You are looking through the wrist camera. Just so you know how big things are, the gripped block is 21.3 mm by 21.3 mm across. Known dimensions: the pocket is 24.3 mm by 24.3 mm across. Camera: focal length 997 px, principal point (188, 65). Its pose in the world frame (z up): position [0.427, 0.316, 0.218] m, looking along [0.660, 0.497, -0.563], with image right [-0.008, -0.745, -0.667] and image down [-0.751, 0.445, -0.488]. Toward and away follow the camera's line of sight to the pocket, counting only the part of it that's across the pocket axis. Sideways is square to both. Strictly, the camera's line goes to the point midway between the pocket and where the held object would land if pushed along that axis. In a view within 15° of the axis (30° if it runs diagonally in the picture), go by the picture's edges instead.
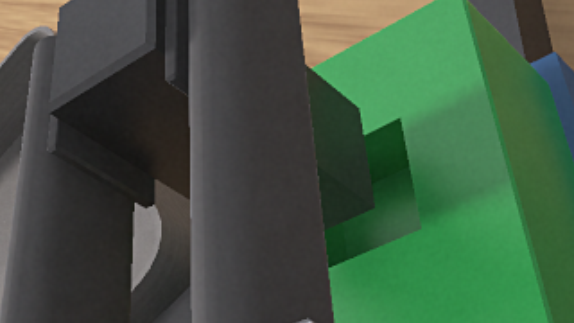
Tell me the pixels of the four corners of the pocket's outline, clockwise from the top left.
(296, 168), (400, 117), (421, 228), (307, 277)
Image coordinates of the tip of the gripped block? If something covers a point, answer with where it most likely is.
(320, 182)
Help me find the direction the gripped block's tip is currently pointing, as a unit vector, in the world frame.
[0.00, 0.01, -1.00]
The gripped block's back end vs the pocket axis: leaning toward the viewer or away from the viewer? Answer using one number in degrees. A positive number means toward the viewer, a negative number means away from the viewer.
+0.4
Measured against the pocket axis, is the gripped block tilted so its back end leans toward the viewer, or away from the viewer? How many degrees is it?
0.4° toward
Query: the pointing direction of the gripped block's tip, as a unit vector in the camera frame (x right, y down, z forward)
[0.66, 0.49, 0.57]
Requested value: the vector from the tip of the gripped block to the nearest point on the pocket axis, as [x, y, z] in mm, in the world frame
[0.8, -1.2, 0.0]
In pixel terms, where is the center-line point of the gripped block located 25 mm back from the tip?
(231, 118)
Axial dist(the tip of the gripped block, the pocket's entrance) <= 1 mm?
No
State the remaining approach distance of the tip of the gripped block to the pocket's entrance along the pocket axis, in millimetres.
9.1 mm
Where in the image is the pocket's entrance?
(354, 196)
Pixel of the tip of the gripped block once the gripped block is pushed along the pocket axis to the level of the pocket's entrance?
(349, 202)
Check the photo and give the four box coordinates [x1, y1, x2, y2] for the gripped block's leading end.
[274, 117, 372, 247]
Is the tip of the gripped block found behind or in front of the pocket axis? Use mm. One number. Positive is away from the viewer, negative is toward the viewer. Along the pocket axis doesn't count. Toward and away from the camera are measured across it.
+0.1
